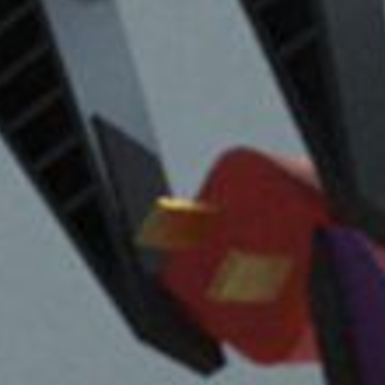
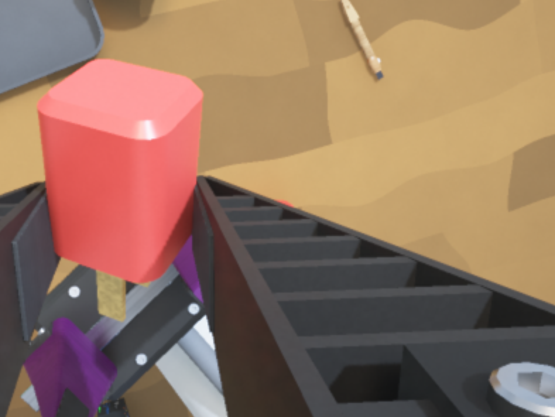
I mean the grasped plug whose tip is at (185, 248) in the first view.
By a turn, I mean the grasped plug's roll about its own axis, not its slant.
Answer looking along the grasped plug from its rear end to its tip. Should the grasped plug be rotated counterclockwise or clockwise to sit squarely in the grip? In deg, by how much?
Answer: 27° counterclockwise
